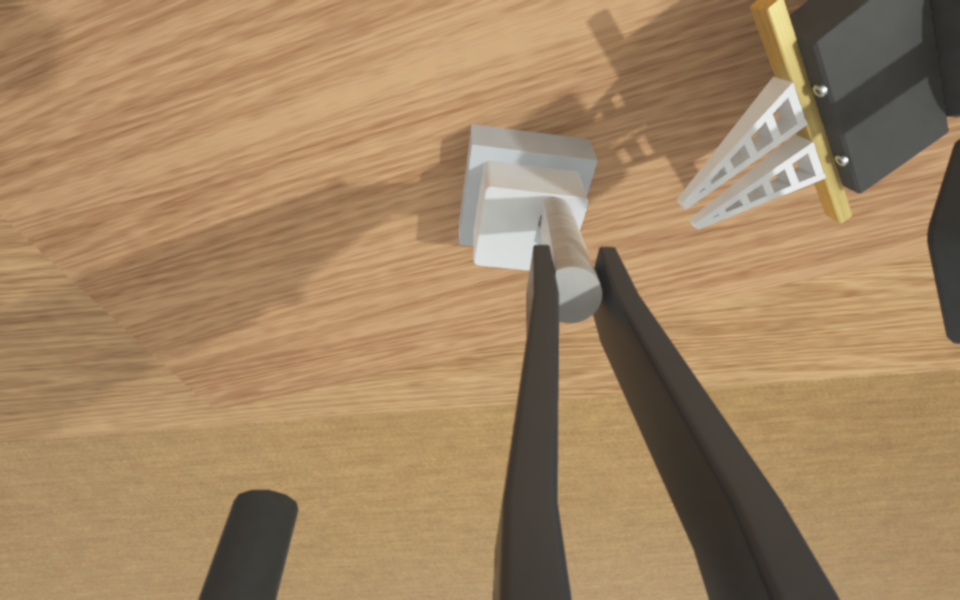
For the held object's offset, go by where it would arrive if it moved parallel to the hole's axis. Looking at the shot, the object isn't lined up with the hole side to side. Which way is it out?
Right
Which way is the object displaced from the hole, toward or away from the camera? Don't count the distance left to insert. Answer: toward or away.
toward
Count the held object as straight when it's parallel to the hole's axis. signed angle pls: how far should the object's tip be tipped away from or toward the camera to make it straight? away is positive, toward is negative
-19°
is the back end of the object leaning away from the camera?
no
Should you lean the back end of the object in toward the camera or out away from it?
away
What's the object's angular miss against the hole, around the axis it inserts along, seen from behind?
5 degrees counterclockwise
